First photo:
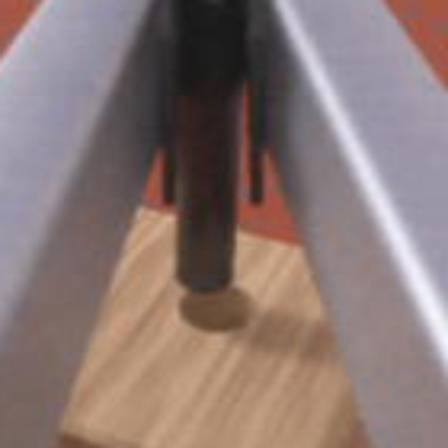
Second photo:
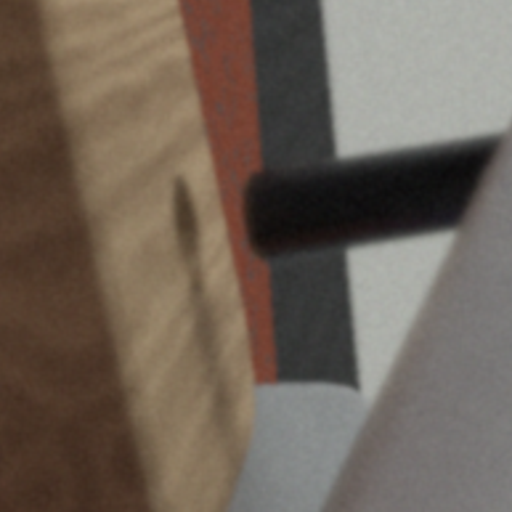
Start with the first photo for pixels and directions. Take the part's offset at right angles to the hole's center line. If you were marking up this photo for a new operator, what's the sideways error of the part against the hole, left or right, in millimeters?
Left, 1.5 mm
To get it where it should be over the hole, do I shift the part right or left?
right
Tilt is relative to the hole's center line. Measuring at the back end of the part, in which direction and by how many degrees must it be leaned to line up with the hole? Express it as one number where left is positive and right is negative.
+2°
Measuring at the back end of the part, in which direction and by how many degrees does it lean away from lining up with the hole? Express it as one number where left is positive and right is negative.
-2°
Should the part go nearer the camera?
No
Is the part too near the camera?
Yes
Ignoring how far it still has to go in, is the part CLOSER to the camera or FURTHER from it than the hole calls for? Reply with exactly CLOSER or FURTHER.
CLOSER
